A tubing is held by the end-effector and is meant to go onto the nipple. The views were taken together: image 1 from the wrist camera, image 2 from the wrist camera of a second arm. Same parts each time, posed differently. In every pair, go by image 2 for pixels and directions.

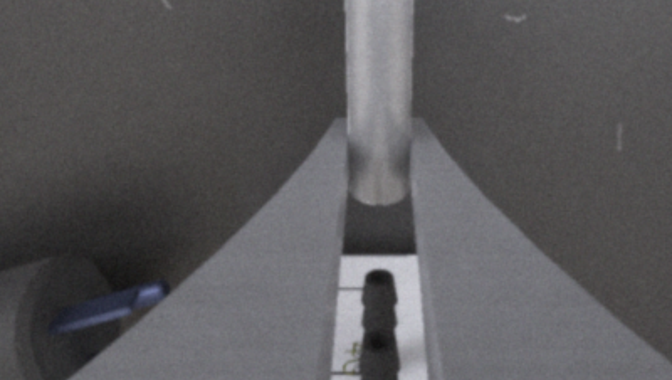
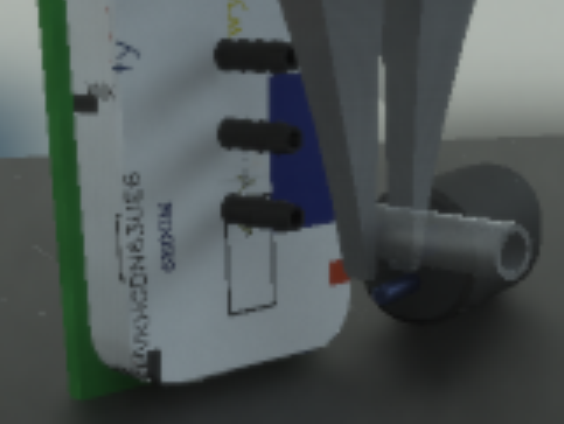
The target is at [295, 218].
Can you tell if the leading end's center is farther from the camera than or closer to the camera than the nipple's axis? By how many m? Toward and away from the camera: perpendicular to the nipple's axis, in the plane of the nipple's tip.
0.0000 m
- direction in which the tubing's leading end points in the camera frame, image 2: [-0.69, -0.24, 0.69]

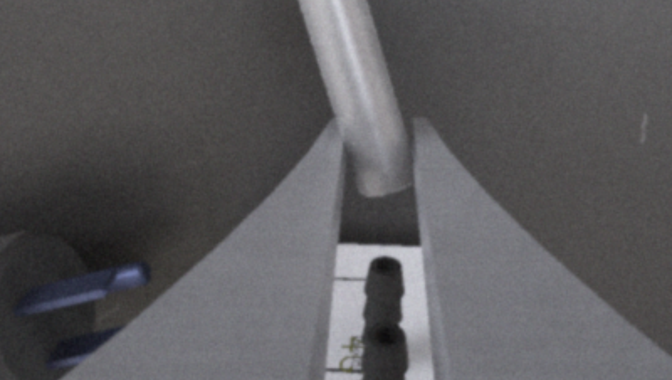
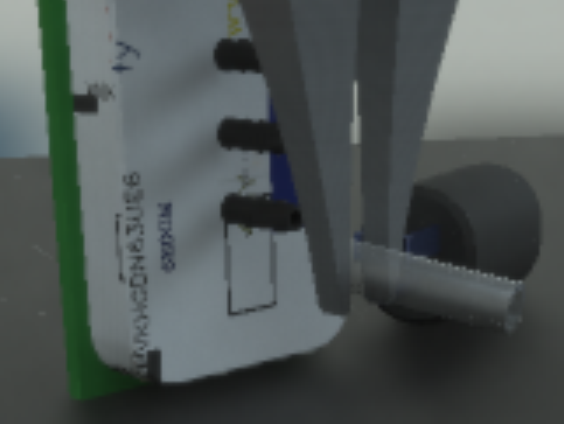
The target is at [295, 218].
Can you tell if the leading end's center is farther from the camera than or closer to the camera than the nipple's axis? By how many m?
farther, 0.0017 m
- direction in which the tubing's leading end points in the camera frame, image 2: [-0.88, -0.29, 0.37]

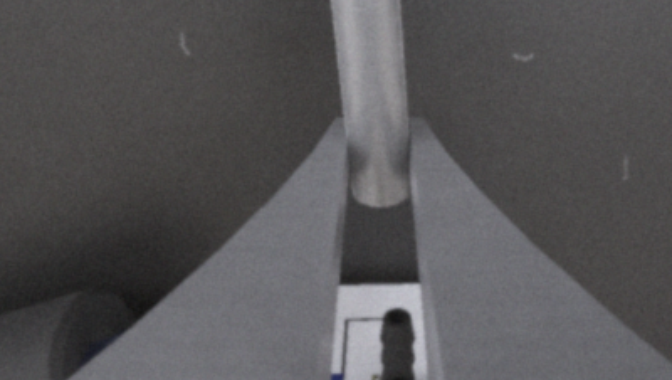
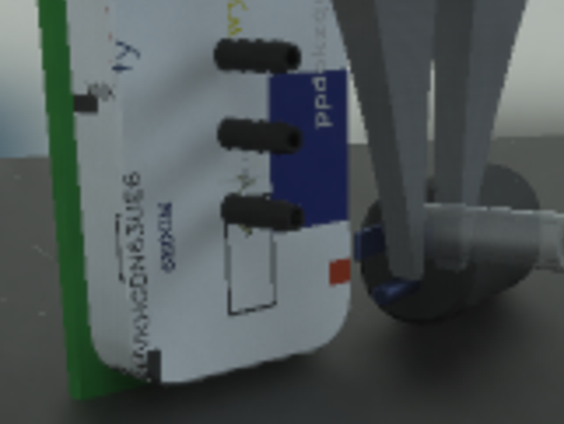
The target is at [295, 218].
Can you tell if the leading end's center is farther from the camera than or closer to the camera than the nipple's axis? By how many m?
farther, 0.0019 m
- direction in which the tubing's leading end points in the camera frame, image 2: [-0.73, -0.20, 0.66]
